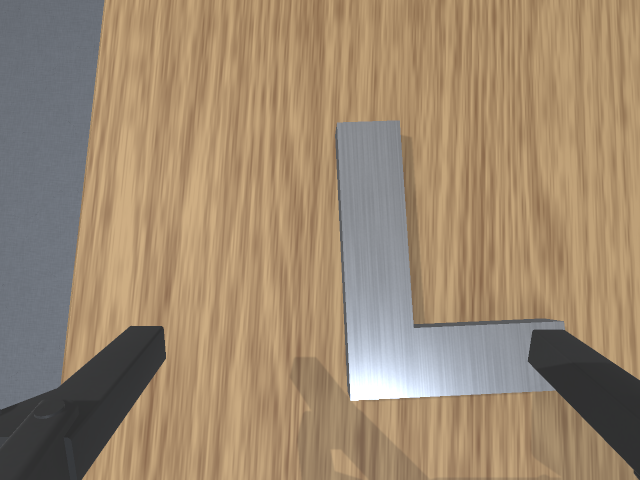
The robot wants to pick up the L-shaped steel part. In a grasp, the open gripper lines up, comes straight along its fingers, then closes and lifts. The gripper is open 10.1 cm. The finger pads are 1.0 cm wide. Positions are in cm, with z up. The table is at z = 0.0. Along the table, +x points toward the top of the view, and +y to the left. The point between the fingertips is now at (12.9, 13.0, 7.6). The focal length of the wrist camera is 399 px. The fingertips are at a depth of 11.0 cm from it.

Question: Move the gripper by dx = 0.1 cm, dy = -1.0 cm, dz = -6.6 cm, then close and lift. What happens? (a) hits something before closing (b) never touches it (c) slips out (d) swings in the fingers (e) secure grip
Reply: a
